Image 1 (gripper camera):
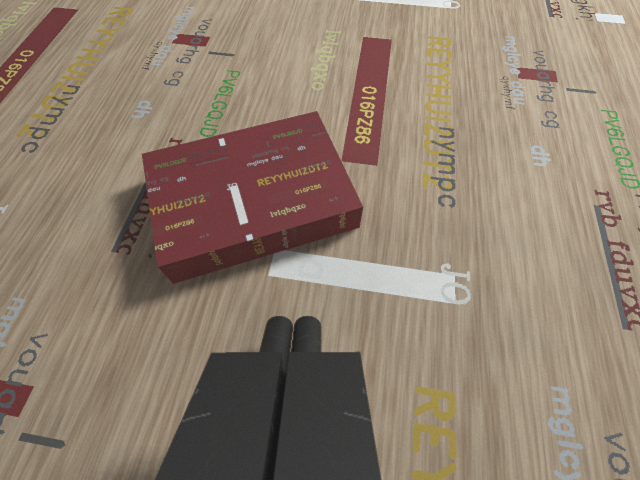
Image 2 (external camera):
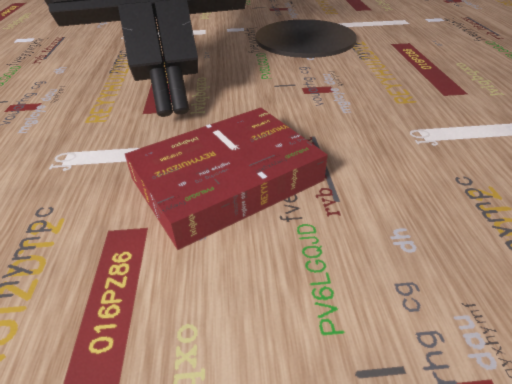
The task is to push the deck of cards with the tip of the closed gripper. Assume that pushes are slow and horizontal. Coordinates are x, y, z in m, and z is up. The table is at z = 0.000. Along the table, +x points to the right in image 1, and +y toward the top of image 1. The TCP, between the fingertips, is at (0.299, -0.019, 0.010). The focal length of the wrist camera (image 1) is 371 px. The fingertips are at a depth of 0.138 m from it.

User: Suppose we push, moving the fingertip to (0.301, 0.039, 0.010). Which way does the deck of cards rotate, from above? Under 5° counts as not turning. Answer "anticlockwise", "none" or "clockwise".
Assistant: anticlockwise

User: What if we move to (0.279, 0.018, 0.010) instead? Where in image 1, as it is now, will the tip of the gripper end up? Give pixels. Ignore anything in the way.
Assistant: (249, 239)

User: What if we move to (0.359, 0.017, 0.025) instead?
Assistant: (451, 220)

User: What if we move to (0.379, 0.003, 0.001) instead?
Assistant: (488, 280)

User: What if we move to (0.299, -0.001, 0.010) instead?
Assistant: (295, 280)
